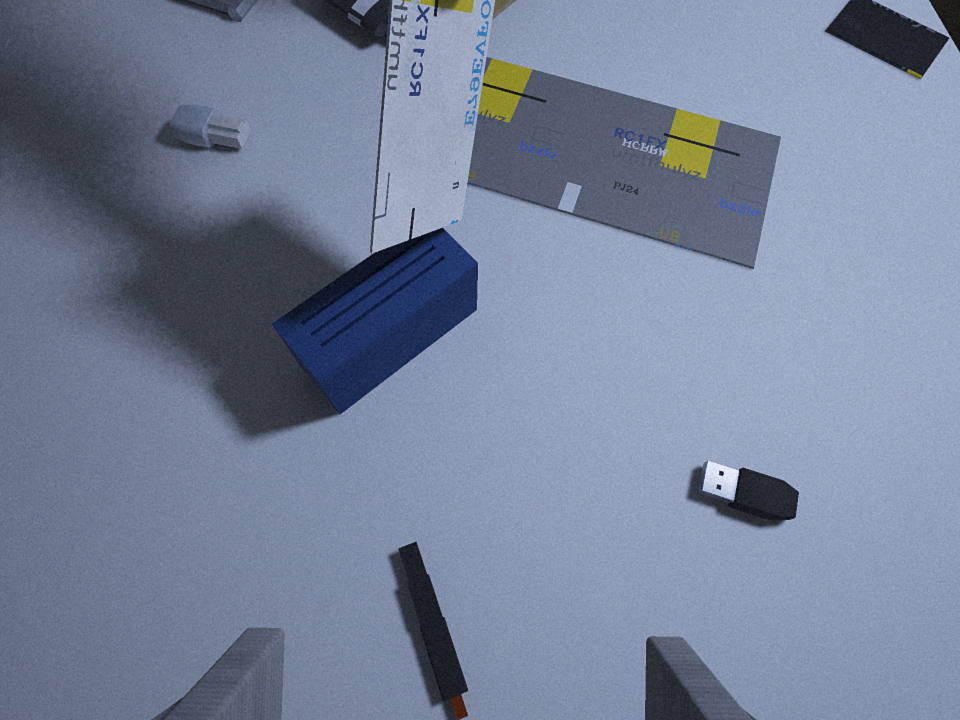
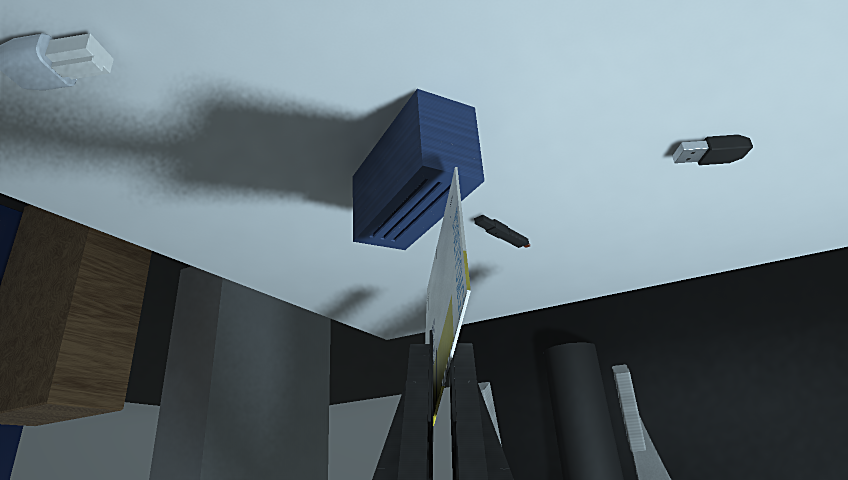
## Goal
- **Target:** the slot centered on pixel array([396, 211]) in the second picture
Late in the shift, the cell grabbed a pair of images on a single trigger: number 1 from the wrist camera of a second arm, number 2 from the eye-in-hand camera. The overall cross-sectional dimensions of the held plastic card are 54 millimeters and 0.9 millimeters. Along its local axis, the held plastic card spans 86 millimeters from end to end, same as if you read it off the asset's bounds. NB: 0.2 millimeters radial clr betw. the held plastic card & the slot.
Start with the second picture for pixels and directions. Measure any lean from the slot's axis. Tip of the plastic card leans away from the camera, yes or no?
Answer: Yes
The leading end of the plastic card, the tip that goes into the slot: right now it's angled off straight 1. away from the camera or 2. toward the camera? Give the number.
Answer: 1
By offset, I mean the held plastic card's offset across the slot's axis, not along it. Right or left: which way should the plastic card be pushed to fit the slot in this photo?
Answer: It should be pushed to the left.
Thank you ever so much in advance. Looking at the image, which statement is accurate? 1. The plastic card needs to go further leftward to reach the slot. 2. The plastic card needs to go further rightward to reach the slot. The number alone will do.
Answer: 1
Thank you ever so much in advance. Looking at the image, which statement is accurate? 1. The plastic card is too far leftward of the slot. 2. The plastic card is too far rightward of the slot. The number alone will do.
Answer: 2
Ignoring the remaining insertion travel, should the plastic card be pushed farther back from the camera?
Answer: Yes.
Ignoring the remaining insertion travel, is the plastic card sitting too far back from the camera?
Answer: No.
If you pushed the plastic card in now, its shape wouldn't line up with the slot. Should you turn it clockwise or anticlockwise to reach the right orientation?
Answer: Turn it clockwise.
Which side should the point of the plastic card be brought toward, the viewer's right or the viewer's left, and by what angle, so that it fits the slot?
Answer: The viewer's left, 3°
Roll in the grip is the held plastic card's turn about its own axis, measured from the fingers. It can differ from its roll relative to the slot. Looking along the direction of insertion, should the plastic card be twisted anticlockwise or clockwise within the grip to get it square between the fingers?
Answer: anticlockwise
